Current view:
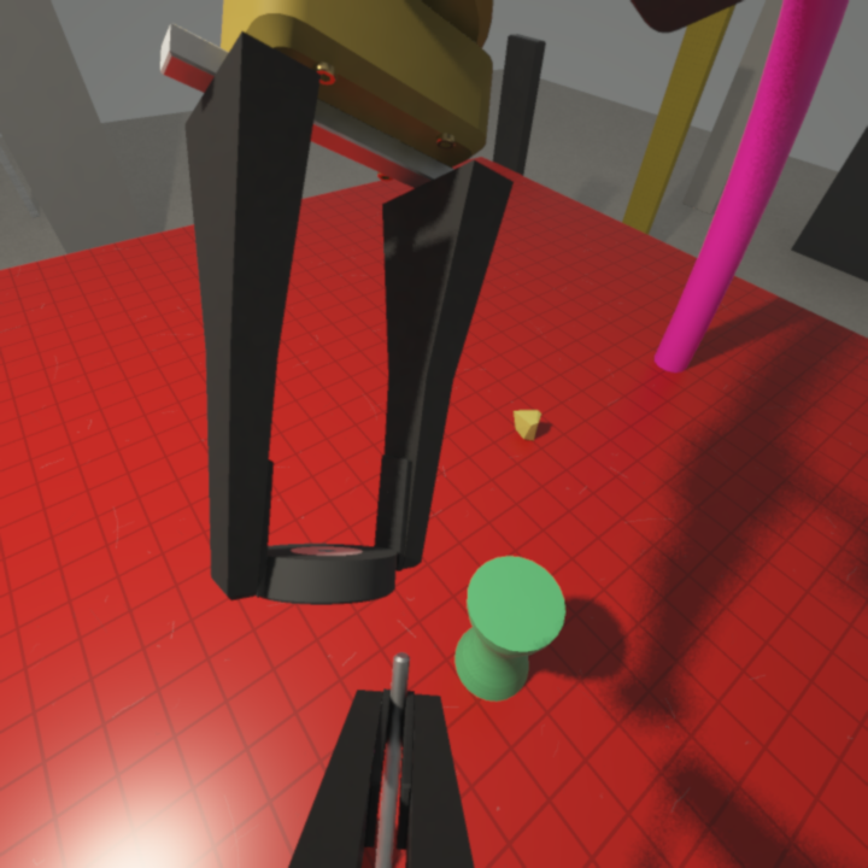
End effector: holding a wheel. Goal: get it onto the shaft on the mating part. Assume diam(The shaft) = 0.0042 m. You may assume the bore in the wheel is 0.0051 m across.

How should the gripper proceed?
Swing the wheel's rear end 11° closer to the camera, pivoting on its leading end. Move the wheel 21 mm right and 11 mm closer to the camera. Then slide it straight on.

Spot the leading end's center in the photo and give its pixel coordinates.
(324, 589)

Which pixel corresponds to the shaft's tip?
(402, 655)

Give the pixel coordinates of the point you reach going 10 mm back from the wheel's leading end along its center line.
(327, 551)

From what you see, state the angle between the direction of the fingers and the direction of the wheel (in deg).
11°

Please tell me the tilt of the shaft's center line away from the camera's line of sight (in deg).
62°

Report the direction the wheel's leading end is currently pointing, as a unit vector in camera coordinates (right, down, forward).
[-0.04, 0.99, -0.13]

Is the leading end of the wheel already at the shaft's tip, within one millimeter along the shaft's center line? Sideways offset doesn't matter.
No

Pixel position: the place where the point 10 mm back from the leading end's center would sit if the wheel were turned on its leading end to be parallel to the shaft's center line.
(327, 553)

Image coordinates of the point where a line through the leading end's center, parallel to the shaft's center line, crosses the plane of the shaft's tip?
(321, 631)
